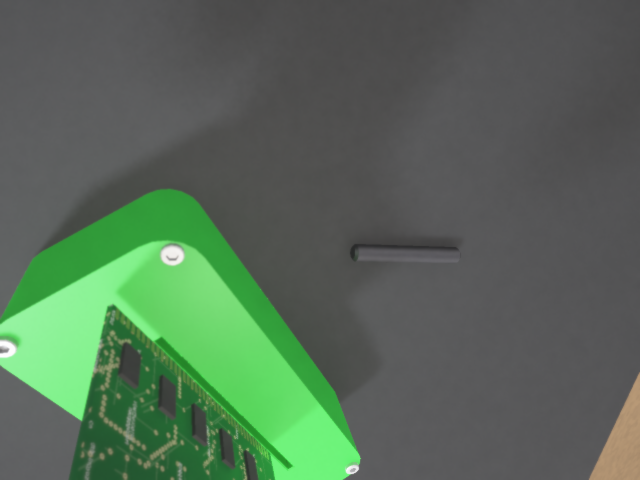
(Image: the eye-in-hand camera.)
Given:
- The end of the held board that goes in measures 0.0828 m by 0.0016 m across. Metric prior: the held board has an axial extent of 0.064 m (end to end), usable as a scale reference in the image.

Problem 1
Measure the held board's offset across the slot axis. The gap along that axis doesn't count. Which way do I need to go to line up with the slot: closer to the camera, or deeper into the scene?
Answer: Deeper into the scene.
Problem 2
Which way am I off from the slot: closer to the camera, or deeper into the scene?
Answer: Closer to the camera.
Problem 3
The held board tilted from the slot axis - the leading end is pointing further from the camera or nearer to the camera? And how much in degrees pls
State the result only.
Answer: 0°
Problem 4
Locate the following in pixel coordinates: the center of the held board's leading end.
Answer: (203, 392)
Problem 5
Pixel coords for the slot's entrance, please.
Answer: (235, 415)
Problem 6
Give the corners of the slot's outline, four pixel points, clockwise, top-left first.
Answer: (156, 344), (164, 340), (292, 465), (287, 468)
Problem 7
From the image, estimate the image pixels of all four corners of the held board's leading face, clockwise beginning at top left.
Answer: (112, 310), (118, 307), (267, 450), (263, 452)
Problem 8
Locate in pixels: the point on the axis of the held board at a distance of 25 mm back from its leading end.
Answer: (208, 471)
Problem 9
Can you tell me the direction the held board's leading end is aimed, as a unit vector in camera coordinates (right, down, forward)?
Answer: [-0.27, -0.49, 0.83]
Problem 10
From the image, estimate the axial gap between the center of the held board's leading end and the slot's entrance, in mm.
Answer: 2.7 mm
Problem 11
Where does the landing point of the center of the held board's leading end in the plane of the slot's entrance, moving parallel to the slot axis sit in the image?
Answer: (203, 385)
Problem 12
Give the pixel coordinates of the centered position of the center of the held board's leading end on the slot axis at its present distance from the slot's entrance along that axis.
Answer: (236, 422)
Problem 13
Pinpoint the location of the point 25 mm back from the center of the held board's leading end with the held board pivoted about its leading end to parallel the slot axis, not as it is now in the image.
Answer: (208, 471)
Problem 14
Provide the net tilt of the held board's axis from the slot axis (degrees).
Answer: 0°
